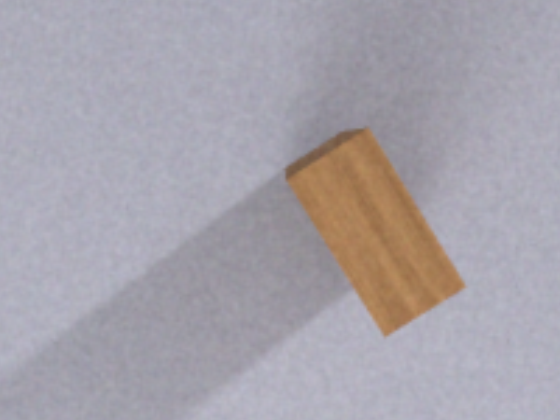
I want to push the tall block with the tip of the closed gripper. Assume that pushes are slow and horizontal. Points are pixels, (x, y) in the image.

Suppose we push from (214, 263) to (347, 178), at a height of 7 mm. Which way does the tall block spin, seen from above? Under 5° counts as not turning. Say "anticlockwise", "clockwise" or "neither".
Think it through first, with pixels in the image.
In the image, it goes mostly right.
The center of mass is at (359, 217). Projected to the push's height, it's at (349, 206).
The push's line passes above the center of mass.
Pushing right, above the center of mass, turns it clockwise.
Answer: clockwise
